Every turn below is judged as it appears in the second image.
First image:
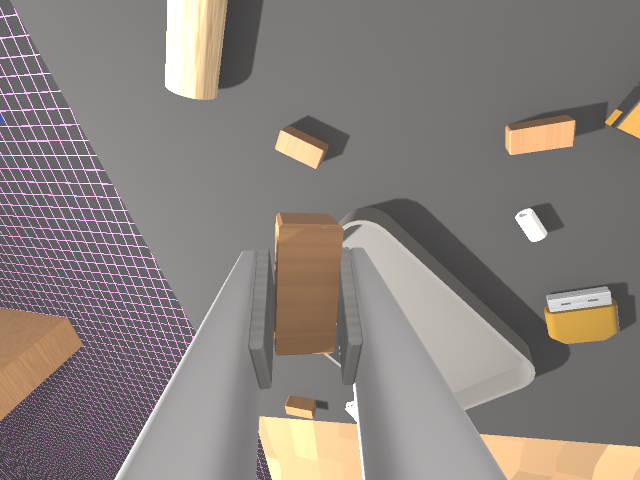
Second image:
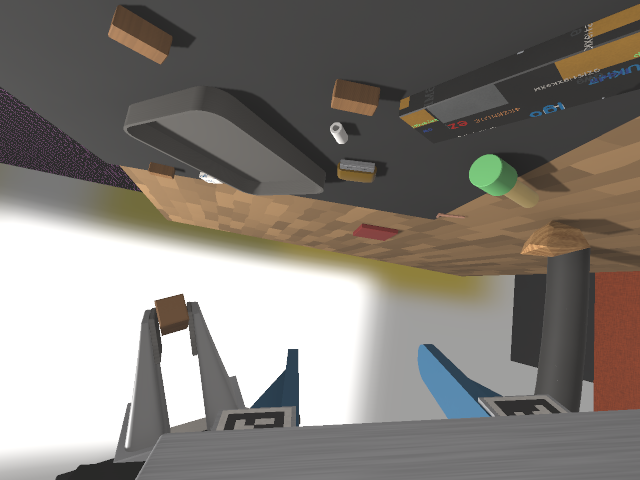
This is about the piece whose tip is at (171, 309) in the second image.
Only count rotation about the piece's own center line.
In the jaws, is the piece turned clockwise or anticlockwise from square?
Anticlockwise
